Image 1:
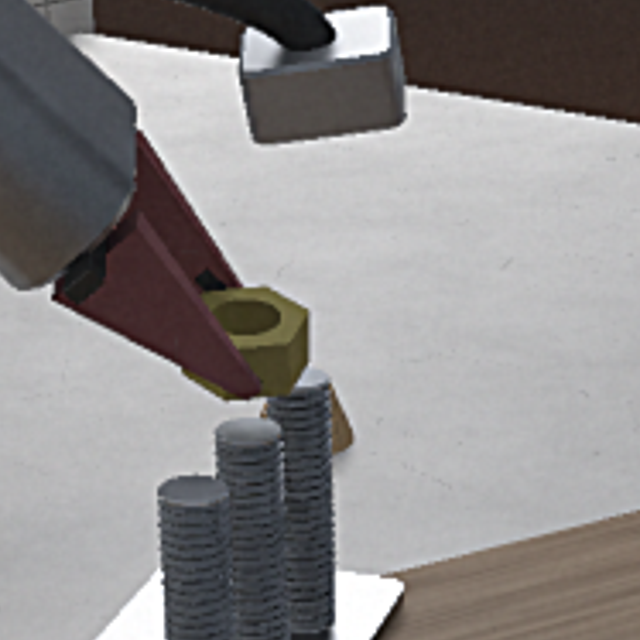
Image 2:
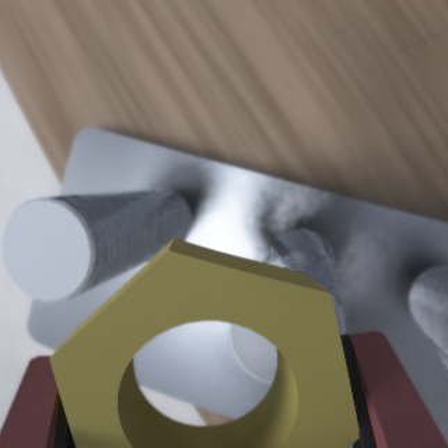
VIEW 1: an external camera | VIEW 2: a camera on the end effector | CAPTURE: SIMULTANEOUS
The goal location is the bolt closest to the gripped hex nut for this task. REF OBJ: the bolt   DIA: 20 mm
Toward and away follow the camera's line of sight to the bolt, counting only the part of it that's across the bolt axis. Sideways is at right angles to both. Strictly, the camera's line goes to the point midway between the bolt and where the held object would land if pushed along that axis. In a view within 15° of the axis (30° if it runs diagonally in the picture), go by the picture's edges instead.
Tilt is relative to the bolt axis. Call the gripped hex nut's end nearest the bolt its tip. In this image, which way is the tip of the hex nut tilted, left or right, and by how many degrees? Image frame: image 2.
Left, 11 degrees
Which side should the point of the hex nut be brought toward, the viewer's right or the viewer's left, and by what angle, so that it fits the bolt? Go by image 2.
The viewer's right, 11°
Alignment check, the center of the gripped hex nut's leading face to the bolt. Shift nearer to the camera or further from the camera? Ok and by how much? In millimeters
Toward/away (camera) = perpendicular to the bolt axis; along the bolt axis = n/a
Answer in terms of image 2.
4.1 mm nearer
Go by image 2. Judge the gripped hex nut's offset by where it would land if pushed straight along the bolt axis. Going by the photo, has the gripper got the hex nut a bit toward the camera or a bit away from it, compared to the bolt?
A bit away from the camera, 4.1 mm.
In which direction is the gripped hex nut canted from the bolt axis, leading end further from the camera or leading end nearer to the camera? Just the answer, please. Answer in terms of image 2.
Further
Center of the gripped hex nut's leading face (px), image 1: (246, 368)
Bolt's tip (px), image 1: (248, 429)
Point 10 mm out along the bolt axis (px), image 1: (247, 395)
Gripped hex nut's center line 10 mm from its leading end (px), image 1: (245, 338)
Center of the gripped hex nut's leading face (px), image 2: (205, 362)
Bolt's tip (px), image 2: (286, 333)
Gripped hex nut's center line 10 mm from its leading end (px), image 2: (206, 385)
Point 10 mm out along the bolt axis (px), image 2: (282, 352)
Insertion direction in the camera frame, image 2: [0.26, 0.13, 0.96]
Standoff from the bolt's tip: 14.2 mm
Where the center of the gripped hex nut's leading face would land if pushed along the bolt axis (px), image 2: (222, 335)
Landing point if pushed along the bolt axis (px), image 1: (248, 415)
